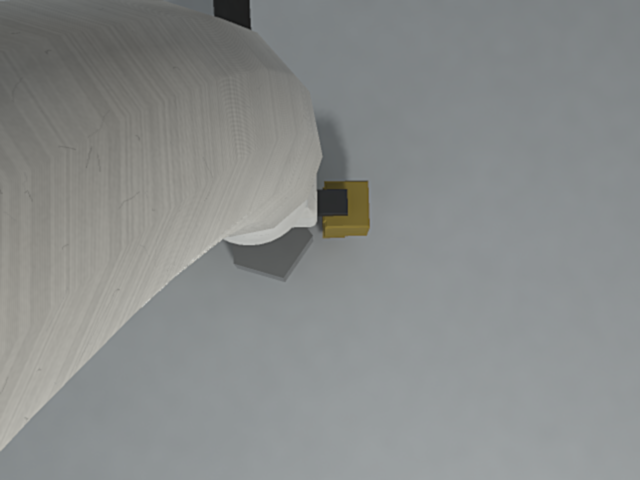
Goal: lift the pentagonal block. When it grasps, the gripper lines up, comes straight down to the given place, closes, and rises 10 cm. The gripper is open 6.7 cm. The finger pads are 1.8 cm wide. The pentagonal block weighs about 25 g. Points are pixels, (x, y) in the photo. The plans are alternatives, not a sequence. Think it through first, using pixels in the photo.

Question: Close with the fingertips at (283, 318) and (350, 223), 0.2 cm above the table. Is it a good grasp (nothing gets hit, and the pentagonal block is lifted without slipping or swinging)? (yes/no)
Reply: Way in: clear.
Between the pads: nothing. They close 0.2 cm to the side of it.
Answer: no

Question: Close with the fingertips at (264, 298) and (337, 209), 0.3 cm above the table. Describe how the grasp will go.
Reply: Way in: clear.
The fingers overlap it by 1.6 cm from their tips.
Width at the pads: 3.5 cm
Once gripped, the pads press on it about 20° from head-on.
Weight: about 25 g
Center of mass: (270, 239), 1.6 cm horizontally from the middle of where it's gripped
The pads can hold that.
Answer: It's held firmly, and lifts cleanly.

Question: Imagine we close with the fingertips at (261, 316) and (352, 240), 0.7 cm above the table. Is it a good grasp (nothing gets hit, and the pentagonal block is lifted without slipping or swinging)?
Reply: Way in: clear.
The fingers overlap it by 1.3 cm from their tips.
They meet a corner or a slope.
That's too steep for friction to hold.
Answer: No.

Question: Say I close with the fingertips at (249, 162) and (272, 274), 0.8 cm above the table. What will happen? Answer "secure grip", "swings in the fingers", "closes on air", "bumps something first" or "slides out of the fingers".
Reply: Way in: a finger hits the pentagonal block at (286, 270).
Answer: bumps something first

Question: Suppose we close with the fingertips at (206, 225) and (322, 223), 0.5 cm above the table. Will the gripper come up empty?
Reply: Way in: clear.
The fingers overlap it by 1.5 cm from their tips.
Width at the pads: 4.2 cm
Once gripped, the pads press on it about 20° from head-on.
Weight: about 25 g
Center of mass: (270, 239), 1.1 cm horizontally from the middle of where it's gripped
The pads can hold that.
Answer: No

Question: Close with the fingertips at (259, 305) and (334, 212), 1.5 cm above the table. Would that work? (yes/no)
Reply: Way in: clear.
The fingers overlap it by 0.4 cm from their tips.
Width at the pads: 3.4 cm
Once gripped, the pads press on it about 20° from head-on.
Weight: about 25 g
Center of mass: (270, 239), 1.6 cm horizontally from the middle of where it's gripped
The pads can hold that.
Answer: yes

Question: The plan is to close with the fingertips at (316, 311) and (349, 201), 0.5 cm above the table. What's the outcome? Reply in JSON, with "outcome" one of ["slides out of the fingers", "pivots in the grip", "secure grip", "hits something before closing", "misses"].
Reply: Way in: clear.
Between the pads: nothing. They close 0.4 cm to the side of it.
Answer: {"outcome": "misses"}
